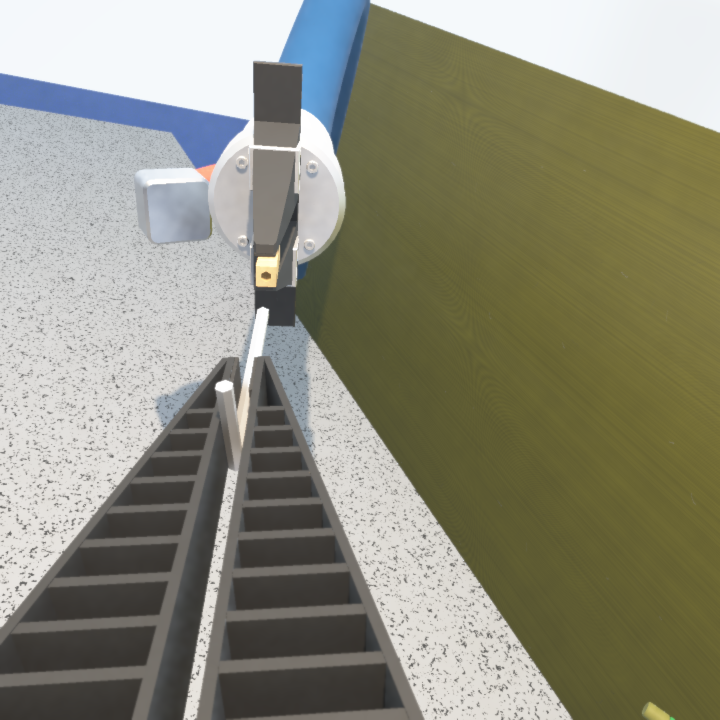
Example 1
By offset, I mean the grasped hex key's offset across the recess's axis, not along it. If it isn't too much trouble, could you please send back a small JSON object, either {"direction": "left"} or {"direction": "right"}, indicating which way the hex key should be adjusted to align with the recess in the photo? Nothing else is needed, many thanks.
{"direction": "left"}

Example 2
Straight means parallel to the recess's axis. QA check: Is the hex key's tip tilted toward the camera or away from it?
The tip is tilted 8° toward the camera.

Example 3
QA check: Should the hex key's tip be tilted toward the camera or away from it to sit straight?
The tip should be tilted 8° away from the camera.
